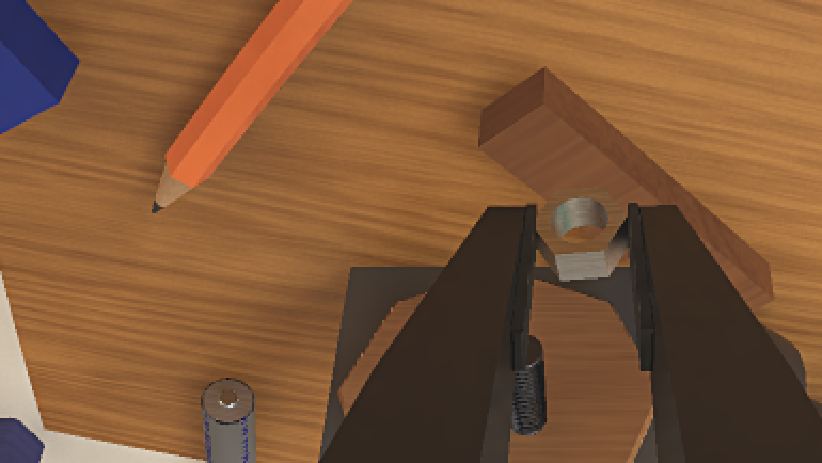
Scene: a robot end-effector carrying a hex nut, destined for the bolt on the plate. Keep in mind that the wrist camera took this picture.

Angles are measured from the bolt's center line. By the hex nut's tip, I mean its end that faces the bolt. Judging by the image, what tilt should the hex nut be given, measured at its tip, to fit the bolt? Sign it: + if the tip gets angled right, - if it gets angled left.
-7°
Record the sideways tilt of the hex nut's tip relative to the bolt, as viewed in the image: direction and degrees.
Right, 7°
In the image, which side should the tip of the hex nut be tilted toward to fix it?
Left
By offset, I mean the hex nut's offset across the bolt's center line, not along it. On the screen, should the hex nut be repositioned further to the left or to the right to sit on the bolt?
It should be repositioned further to the left.
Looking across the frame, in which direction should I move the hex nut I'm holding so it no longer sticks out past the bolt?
To the left.
